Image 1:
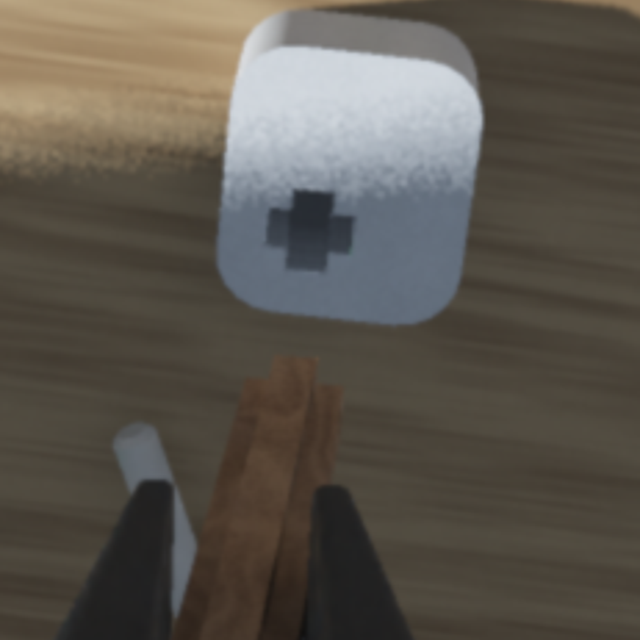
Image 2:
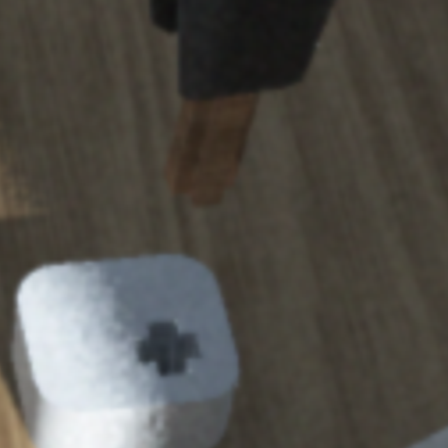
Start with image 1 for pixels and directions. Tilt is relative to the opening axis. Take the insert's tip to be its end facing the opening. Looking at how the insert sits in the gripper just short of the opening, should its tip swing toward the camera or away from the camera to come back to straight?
Its tip should swing 1.6° away from the camera.
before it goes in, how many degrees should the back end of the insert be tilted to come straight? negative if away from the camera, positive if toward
+1.6°
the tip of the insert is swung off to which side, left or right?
right
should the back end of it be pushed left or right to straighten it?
right
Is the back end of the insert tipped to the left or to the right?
left
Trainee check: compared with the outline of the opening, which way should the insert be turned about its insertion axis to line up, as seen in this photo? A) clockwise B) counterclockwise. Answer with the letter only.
A
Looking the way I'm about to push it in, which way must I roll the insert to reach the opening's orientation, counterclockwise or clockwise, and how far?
Clockwise, 3.3°.
